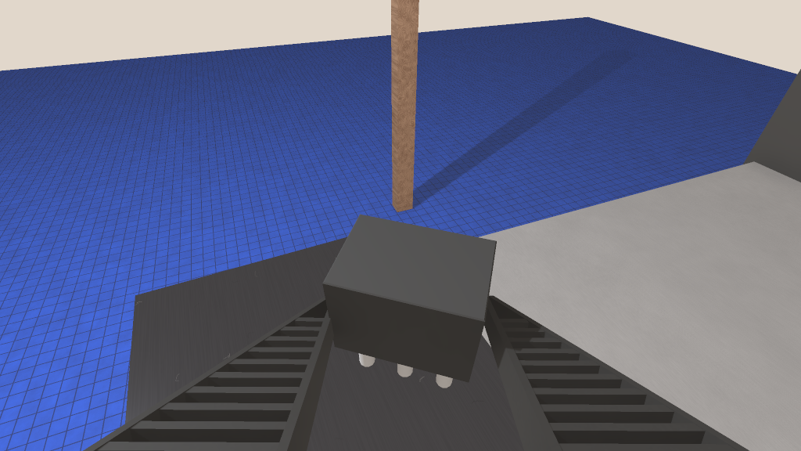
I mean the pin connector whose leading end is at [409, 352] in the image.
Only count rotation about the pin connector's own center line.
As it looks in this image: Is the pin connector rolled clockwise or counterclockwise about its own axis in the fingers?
clockwise

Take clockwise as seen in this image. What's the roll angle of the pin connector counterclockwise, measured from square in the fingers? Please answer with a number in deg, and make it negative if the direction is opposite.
-15.6

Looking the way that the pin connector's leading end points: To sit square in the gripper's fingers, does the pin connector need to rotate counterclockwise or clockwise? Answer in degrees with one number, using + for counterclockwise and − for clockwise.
+15.6
